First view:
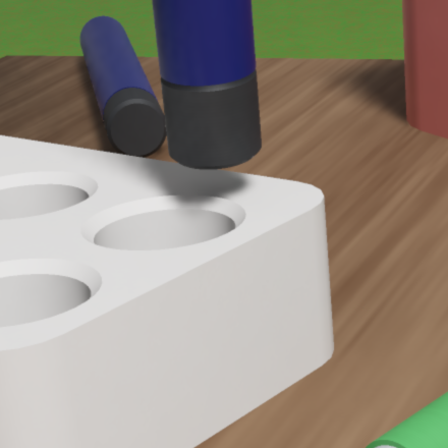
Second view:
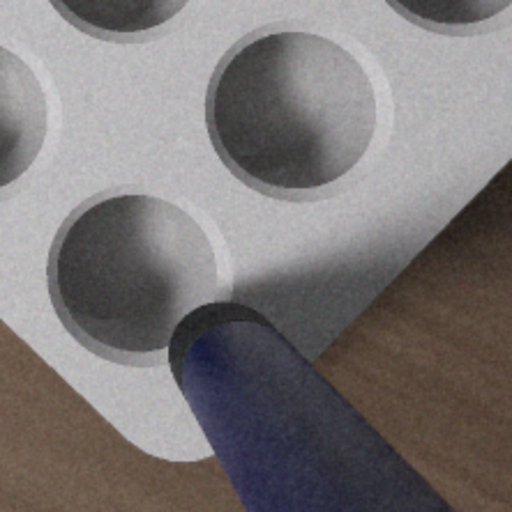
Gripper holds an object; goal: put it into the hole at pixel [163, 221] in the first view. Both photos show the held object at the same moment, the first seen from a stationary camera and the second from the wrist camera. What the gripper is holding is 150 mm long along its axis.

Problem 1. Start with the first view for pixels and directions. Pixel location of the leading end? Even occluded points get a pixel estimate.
x=215, y=153
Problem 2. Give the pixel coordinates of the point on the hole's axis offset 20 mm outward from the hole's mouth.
x=149, y=103
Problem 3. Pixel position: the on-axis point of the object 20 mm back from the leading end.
x=205, y=39
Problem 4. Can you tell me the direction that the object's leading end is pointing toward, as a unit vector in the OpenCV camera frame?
[0.06, 0.86, 0.51]
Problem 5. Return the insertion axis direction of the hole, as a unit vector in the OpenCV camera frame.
[0.08, 0.90, 0.42]
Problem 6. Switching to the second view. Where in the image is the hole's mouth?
x=139, y=275
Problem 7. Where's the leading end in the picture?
x=225, y=355
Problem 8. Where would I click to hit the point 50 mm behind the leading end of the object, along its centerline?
x=302, y=459
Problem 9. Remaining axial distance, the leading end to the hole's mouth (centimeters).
0.77 cm
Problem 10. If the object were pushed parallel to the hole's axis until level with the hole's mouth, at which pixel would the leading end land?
x=211, y=344
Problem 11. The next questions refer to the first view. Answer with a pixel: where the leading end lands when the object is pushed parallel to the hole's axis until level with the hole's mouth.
x=219, y=196
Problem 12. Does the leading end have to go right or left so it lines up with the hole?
Left
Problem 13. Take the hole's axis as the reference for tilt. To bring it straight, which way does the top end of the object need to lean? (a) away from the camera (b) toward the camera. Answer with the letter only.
a
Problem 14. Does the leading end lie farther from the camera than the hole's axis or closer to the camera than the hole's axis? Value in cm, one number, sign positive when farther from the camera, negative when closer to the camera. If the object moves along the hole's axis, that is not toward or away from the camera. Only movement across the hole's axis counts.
+1.05
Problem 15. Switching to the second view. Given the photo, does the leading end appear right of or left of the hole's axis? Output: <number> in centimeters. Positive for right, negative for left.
+1.04
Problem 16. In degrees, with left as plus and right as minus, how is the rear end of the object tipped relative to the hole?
+6.0°
